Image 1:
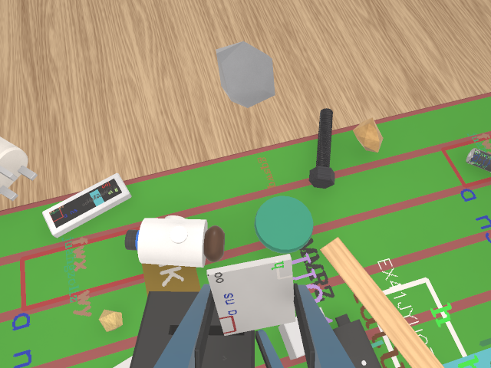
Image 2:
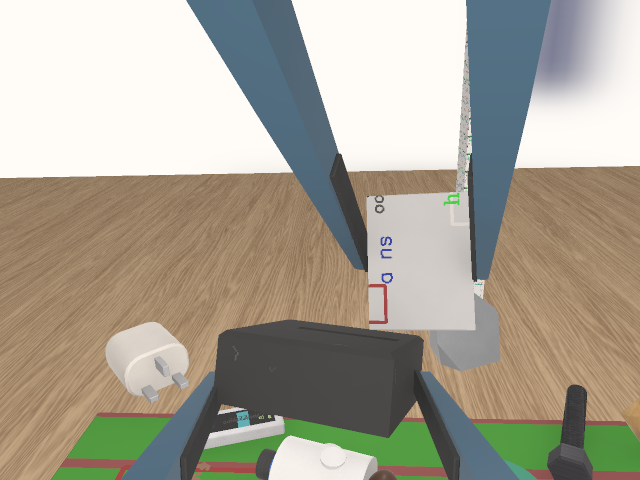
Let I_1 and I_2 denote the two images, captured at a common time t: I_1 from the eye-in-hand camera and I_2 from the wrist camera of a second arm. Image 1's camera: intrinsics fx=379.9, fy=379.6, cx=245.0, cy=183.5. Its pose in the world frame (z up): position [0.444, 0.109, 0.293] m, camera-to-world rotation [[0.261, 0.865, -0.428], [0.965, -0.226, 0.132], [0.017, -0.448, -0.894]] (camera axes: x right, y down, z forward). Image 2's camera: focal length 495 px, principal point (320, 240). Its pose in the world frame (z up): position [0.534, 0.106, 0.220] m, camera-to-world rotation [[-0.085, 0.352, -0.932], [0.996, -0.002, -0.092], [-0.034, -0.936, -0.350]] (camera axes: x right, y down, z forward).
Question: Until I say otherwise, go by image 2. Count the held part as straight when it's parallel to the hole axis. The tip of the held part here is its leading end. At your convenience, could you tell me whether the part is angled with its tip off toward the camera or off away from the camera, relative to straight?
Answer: Toward
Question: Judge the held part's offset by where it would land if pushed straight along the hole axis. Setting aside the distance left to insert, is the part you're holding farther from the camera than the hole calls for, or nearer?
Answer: Nearer
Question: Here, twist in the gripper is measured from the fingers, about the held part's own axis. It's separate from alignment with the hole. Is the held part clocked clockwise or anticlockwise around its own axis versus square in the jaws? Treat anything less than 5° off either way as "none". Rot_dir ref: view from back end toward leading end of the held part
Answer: anticlockwise
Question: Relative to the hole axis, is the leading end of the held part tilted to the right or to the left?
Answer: right
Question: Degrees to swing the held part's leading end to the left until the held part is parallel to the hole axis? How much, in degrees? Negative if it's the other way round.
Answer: 5.7
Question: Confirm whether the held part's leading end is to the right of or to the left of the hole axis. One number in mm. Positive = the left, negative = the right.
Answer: -17
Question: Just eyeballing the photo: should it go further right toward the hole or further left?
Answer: It should go further left.
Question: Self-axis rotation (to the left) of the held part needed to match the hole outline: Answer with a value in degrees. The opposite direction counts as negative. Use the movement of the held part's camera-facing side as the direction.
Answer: 9.5
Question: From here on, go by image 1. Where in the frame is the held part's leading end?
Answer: (259, 326)
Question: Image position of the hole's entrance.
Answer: (206, 330)
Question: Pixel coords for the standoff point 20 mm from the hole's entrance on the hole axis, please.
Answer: (201, 295)
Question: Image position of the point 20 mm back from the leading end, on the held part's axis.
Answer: (253, 289)
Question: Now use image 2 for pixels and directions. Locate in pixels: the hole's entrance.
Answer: (347, 333)
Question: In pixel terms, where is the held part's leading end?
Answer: (421, 330)
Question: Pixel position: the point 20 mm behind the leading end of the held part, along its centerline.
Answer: (418, 244)
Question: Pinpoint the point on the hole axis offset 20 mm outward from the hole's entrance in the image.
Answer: (353, 252)
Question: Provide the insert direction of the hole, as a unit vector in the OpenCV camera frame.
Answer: [-0.08, 1.00, -0.06]
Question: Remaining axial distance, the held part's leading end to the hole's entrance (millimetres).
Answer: 3 mm
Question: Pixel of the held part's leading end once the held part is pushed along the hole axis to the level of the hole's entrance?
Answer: (420, 343)
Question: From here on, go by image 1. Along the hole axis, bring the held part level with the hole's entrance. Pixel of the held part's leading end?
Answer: (259, 331)
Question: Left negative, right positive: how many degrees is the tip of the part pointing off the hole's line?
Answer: 5.9°
